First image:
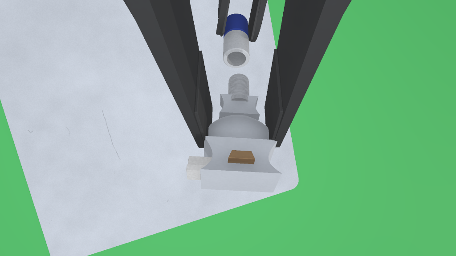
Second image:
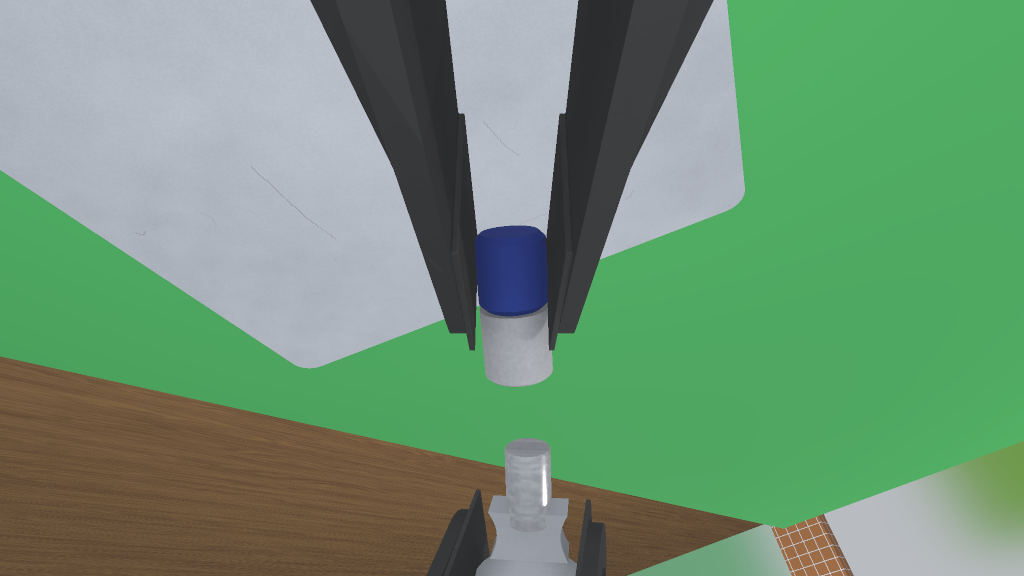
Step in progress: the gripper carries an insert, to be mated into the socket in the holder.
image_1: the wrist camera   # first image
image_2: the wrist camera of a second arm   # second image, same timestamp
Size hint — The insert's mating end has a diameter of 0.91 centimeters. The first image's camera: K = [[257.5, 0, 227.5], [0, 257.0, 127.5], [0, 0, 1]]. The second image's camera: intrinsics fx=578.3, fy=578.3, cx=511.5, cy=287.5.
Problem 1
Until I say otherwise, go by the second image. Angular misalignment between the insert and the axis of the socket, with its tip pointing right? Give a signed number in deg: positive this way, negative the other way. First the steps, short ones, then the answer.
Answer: Tip at [527, 447]
20 mm back along its center line: [529, 539]
If it were straight, that would be at [533, 531]
The difference has a component of 4.1 px left
At about 4.86 px/mm, that's 4.1 / 4.86 = 0.8 mm
Its rear end leans asin(0.8 / 20) = 2° that way, so its tip points right
Answer: +2
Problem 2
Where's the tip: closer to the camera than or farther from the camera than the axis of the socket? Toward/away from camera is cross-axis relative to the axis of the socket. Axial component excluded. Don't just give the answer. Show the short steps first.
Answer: The second image: tip at [527, 447], socket at [519, 372]
The first image: tip at [238, 81], socket at [236, 59]
Let g be the gap along the axis, d the offset away from the second image's camera, and s the offset to the right in the second image
s ≈ 0.6 mm
In the second image it looks 14.7 mm out along the axis: 0.9 g - 0.43 d = 14.7
In the first image it looks 9.7 mm out along the axis: 0.69 g + 0.7 d + 0.17 s = 9.7
Solving: g = 15.6 mm, d = -1.6 mm
Answer: closer
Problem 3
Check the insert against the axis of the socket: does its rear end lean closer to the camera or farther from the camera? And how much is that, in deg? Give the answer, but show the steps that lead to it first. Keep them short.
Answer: Tip at [527, 447]
20 mm back along its center line: [529, 539]
If it were straight, that would be at [533, 531]
The difference has a component of 9.0 px closer to the camera
At about 3.43 px/mm, that's 9.0 / 3.43 = 2.6 mm
Its rear end leans asin(2.6 / 20) = 7° that way, so its tip points farther from the camera
Answer: closer, 7 degrees
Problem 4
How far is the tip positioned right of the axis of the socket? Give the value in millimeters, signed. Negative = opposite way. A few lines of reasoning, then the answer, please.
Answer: Tip at [527, 447], socket at [519, 372]
Gap along the axis ≈ 15.6 mm
Pushed straight in, it lands at [522, 375]
Its miss has a component of 3.0 px right
Scale that way ≈ 5.23 px/mm
Offset = 3.0 / 5.23 = 0.6 mm
Answer: +0.6
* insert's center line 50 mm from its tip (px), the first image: [239, 181]
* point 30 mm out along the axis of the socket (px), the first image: [236, 109]
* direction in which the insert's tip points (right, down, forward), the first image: [0.02, -0.77, 0.63]
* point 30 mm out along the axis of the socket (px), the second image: [528, 503]
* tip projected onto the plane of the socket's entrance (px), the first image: [238, 56]
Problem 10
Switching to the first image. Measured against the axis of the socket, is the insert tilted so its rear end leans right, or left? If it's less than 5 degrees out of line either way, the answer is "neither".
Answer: neither
